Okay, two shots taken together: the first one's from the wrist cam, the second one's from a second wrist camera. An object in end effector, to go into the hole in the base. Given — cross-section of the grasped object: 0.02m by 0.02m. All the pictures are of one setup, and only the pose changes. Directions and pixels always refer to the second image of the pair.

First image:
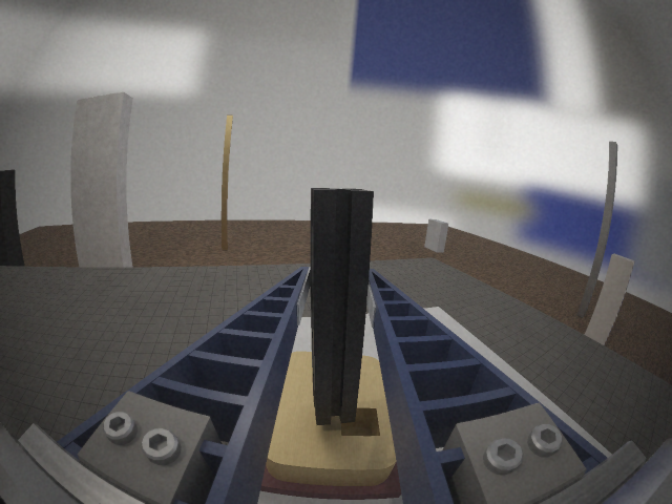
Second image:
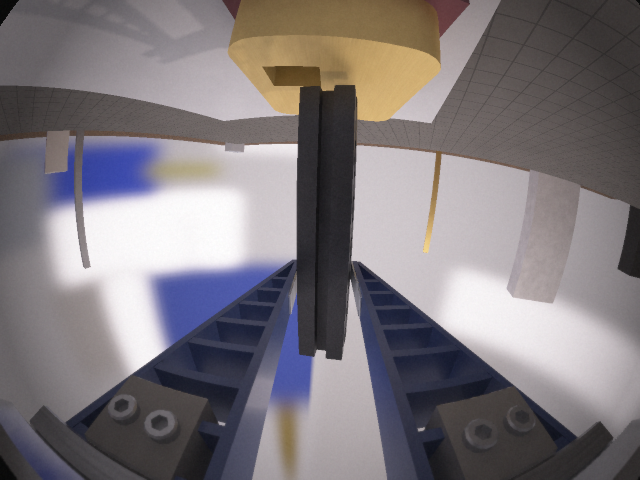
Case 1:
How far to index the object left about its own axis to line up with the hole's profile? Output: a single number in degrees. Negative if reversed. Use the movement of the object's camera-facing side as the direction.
-9.1
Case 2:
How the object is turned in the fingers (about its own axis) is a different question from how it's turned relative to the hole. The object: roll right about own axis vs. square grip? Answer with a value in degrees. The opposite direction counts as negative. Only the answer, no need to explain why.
-9.1
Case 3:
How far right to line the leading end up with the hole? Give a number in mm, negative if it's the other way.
-15.3
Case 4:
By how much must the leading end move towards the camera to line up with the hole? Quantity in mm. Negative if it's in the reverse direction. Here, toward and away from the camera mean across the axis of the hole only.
1.4
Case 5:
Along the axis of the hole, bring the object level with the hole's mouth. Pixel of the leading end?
(332, 81)
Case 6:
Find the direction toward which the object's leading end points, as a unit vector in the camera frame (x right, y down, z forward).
[0.03, -0.97, -0.25]
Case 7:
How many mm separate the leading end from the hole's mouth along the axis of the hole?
5.9 mm

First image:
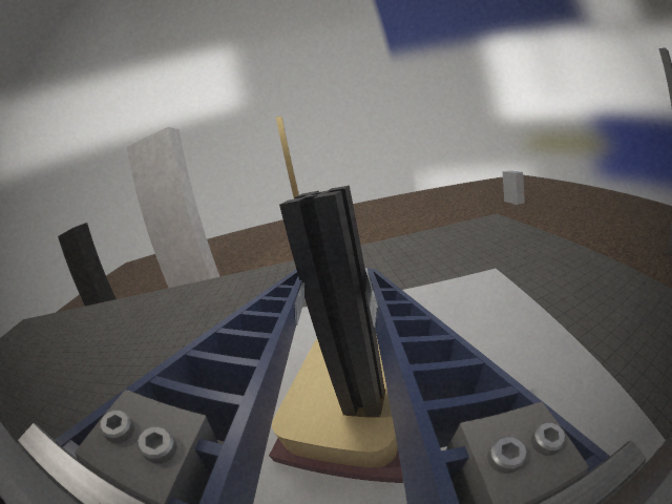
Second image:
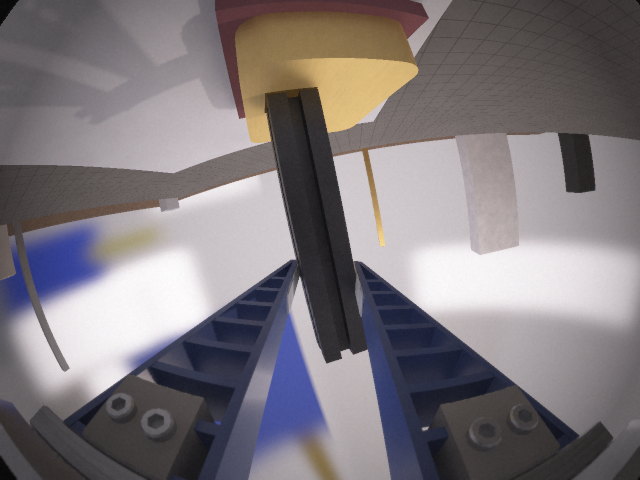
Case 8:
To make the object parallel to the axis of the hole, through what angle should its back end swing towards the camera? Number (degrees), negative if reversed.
-0.2
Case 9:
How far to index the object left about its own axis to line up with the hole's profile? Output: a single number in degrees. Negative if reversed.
0.0
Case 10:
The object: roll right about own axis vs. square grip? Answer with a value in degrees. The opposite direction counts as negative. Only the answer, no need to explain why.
14.9
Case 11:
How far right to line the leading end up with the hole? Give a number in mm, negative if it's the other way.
-0.3
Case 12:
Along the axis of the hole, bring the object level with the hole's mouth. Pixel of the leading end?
(289, 100)
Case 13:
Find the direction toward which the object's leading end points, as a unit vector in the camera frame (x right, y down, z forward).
[-0.20, -0.97, -0.17]
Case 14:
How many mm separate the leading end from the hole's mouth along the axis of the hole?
0.7 mm

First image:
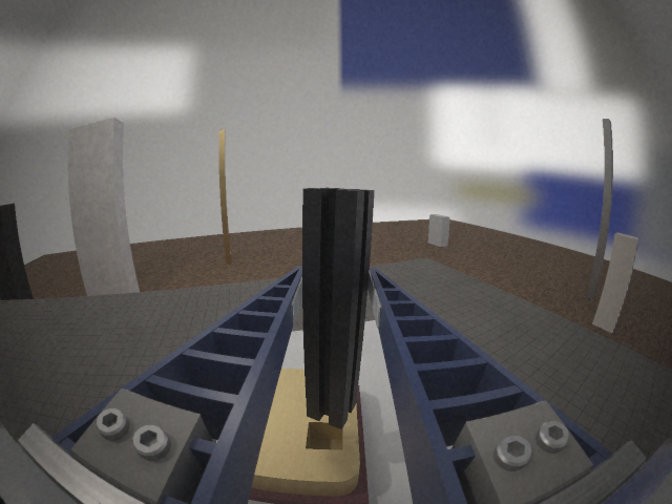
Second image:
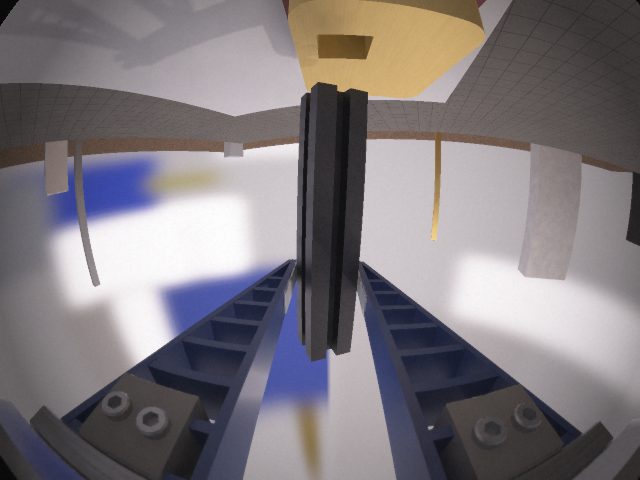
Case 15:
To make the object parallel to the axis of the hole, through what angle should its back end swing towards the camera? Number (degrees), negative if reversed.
-0.2
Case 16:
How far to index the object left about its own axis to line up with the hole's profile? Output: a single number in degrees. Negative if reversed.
23.1
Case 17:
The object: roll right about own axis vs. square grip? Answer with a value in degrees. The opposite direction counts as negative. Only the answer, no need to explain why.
23.1
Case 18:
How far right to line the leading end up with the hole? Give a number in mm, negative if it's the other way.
4.6
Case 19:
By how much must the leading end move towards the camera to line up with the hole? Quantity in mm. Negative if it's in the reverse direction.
3.1
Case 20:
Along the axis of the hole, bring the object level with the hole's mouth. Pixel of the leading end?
(332, 51)
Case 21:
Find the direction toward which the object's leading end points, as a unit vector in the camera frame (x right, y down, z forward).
[0.04, -0.97, -0.26]
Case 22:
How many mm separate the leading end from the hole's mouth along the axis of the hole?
20.5 mm

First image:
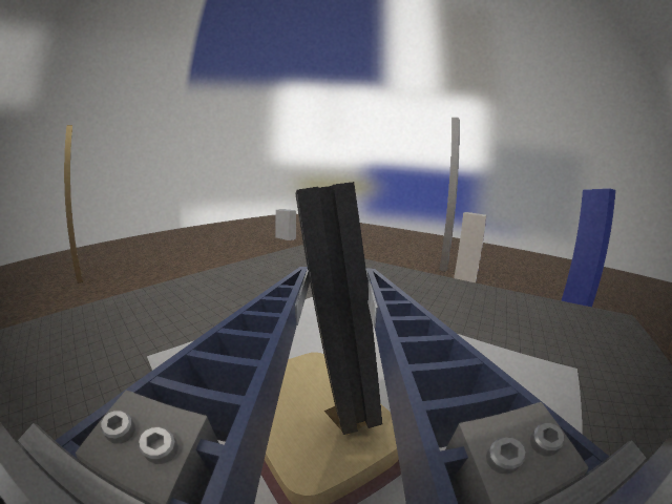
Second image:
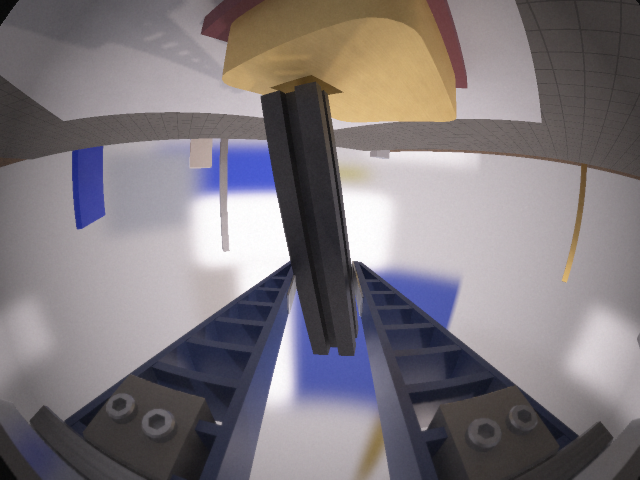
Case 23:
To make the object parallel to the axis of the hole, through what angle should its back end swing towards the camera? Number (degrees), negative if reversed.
3.3
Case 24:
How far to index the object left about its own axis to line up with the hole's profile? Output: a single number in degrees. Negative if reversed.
23.2
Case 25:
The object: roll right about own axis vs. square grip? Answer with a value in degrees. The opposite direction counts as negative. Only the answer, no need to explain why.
-11.1
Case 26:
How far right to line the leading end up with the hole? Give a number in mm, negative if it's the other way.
4.0
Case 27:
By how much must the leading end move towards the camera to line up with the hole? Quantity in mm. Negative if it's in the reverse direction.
-3.8
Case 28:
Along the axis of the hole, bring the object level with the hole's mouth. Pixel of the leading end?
(296, 85)
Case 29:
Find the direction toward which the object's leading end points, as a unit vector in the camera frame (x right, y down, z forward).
[-0.14, -0.93, -0.33]
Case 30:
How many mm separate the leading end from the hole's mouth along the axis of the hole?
3.7 mm
